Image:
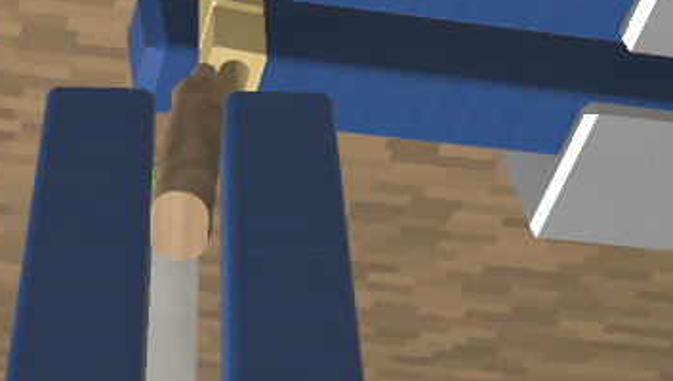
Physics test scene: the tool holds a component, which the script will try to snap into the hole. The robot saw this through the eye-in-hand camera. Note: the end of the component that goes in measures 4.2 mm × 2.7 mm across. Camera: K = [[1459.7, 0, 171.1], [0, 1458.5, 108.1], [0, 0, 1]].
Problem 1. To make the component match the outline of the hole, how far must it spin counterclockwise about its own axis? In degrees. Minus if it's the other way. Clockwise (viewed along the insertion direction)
-11

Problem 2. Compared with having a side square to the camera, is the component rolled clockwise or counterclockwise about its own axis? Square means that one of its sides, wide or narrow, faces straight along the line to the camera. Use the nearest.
counterclockwise

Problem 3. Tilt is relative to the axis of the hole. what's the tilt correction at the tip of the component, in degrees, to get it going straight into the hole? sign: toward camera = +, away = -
+7°

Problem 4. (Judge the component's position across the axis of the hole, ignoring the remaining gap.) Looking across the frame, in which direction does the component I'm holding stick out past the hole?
To the left.

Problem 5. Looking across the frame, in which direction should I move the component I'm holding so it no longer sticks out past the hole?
To the right.
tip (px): (204, 79)
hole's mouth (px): (232, 78)
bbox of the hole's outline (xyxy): [215, 60, 249, 95]
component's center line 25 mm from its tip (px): (181, 211)
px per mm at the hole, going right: 9.4
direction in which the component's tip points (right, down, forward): [0.10, -0.50, 0.86]
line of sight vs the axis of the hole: 36 deg

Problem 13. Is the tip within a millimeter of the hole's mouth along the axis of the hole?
yes
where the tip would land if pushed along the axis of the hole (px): (204, 77)
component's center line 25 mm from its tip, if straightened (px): (203, 239)
